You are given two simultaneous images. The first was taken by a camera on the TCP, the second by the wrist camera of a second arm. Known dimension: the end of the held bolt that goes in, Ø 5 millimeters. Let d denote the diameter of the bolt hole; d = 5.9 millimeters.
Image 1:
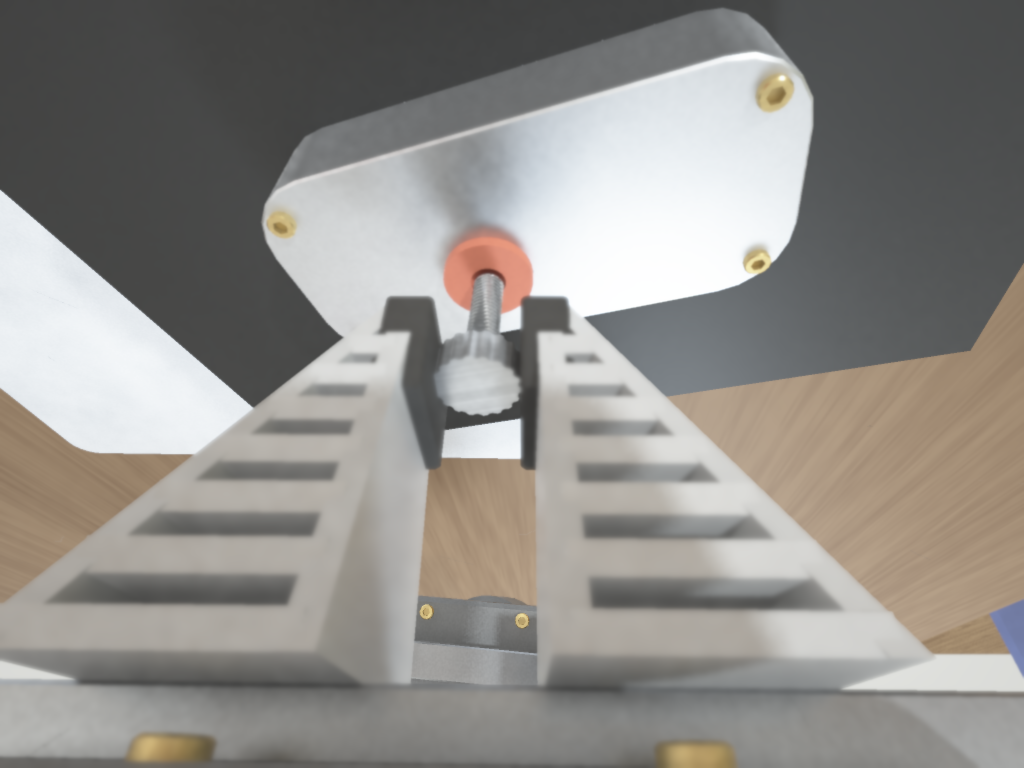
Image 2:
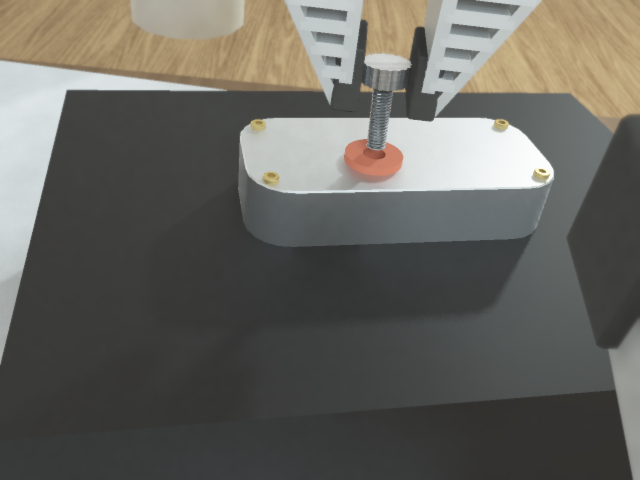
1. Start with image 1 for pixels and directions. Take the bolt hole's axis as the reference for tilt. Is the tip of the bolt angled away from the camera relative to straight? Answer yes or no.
yes
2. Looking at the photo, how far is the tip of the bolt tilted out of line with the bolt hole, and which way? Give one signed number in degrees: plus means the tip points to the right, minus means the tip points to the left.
2°
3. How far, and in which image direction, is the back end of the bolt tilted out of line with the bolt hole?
2° to the left
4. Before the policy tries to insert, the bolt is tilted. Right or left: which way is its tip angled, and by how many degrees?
Right, 2 degrees
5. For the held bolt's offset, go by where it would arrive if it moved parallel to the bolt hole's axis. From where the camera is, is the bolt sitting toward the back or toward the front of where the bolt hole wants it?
front
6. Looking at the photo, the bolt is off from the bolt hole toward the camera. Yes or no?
Yes
